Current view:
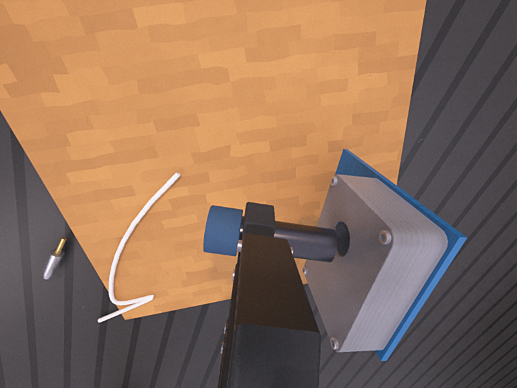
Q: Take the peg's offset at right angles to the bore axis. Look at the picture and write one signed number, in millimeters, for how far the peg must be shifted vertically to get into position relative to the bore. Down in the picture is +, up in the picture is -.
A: -4.3 mm
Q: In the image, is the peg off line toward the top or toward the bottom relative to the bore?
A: Toward the bottom
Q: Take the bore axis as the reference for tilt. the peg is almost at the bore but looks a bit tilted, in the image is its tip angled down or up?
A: its tip is angled down.
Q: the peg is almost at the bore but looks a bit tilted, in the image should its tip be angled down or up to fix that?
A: its tip should be angled up.
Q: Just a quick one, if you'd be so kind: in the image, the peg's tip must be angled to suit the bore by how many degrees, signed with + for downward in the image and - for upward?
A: -5°
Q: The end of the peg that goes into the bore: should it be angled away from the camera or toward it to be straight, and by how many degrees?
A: Away from the camera, 7°
